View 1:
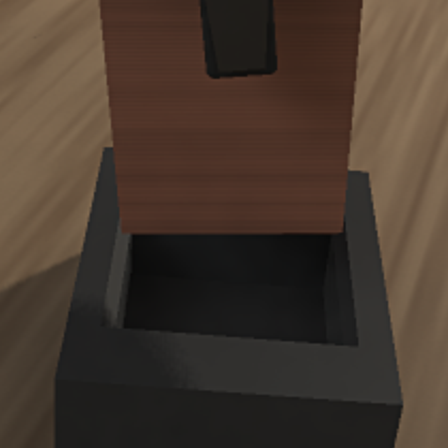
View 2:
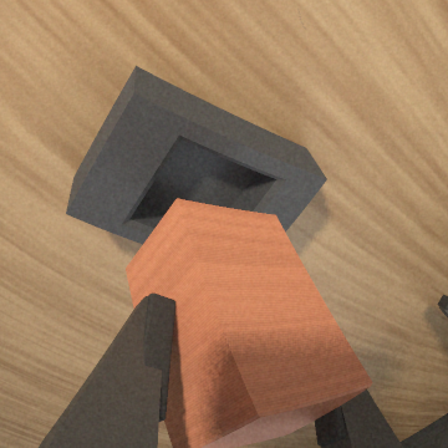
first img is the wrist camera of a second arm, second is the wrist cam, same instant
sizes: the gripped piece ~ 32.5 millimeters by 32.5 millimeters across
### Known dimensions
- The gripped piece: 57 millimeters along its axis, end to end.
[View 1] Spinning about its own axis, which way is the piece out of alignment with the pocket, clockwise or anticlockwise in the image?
It's out anticlockwise.
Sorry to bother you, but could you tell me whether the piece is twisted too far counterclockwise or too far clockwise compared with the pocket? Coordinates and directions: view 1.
Counterclockwise
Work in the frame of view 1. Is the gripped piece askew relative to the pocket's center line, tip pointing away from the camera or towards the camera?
away
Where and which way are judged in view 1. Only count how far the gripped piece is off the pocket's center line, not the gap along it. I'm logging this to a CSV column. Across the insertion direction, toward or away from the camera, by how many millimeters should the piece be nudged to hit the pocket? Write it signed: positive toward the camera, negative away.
3
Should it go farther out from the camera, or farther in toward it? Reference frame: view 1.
Farther in toward the camera, 3 mm.
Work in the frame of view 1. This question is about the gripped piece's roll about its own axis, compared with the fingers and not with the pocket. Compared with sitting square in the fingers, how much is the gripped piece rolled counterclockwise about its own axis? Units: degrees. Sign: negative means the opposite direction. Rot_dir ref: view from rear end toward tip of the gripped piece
-1
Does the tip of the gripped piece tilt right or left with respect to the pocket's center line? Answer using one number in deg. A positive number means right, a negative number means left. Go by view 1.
+4
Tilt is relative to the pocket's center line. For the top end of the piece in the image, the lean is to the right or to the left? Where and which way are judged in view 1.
left
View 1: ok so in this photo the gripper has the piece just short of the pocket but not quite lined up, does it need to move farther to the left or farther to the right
farther to the right
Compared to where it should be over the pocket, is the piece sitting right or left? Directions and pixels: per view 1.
left
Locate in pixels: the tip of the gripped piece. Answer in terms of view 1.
[231, 164]
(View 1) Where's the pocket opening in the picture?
[233, 266]
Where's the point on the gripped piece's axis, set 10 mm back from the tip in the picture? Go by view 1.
[231, 113]
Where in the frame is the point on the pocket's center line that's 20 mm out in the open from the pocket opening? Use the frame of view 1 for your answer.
[244, 157]
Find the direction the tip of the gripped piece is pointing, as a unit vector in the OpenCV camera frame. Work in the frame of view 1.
[-0.05, 0.66, 0.75]
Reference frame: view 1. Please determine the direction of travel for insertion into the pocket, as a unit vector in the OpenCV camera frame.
[-0.13, 0.80, 0.58]
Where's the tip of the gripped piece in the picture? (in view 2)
[200, 242]
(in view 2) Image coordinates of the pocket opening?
[203, 204]
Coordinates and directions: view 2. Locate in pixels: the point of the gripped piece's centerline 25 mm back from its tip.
[227, 315]
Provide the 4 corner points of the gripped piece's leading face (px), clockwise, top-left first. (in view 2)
[177, 198], [272, 214], [217, 274], [128, 265]
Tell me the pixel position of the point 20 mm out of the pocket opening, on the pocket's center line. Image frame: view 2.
[213, 248]
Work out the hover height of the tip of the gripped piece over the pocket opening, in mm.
17
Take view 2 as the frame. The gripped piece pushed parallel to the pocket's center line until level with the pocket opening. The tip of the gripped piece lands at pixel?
[193, 205]
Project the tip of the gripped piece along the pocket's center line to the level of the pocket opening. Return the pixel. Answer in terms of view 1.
[222, 256]
